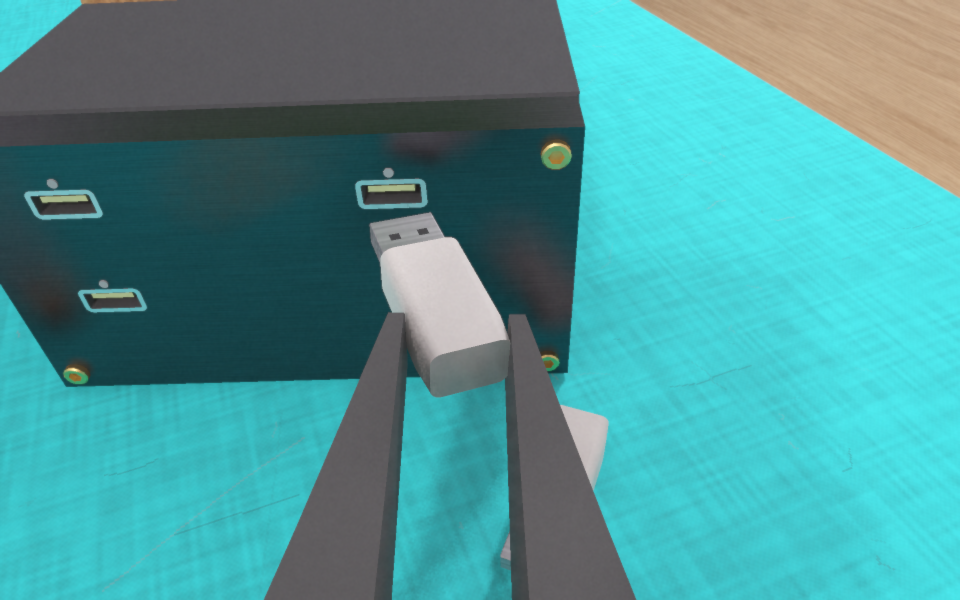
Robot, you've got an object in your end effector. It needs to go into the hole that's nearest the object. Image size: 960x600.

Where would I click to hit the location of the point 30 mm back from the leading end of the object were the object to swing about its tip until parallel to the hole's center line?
(386, 338)
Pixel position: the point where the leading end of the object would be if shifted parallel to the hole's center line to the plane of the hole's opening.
(406, 186)
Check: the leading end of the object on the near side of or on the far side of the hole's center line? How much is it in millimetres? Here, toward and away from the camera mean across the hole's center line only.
near side, 2.3 mm
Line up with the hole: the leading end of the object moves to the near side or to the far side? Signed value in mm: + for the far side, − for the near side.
2.3
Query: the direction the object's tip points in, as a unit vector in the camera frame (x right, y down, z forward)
[-0.35, -0.63, 0.69]
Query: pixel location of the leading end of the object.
(401, 226)
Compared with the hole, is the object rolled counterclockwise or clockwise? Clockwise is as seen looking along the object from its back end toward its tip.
clockwise
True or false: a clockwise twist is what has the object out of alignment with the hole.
True
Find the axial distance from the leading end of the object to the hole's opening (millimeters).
14.0 mm
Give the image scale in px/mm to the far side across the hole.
4.1
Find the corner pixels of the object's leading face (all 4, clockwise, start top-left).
(369, 222), (431, 211), (431, 230), (370, 242)
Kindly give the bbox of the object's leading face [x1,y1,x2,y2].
[369, 211, 431, 242]
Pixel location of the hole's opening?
(391, 194)
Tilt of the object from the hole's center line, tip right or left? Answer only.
left
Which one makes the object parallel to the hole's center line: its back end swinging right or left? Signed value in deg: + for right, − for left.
-20
